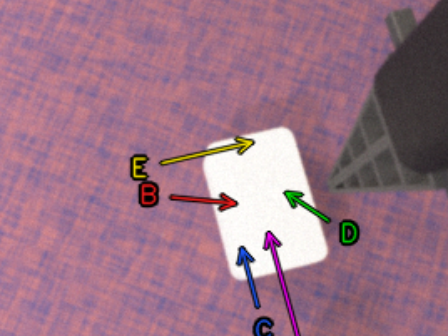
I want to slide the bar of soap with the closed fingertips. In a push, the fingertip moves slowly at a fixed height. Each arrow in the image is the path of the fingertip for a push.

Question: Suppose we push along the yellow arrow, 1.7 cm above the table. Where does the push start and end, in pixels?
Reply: From (161, 163) to (251, 142)

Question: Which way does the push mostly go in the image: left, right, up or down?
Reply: right

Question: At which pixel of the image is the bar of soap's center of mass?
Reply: (261, 205)

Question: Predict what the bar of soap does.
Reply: It slides, and turns clockwise by about 30° (seen from above).
